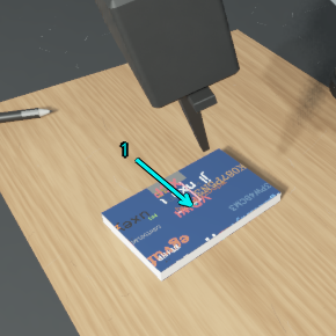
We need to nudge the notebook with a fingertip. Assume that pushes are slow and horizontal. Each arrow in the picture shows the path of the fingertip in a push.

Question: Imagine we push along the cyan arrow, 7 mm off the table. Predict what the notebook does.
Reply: It slides along with almost no turn.
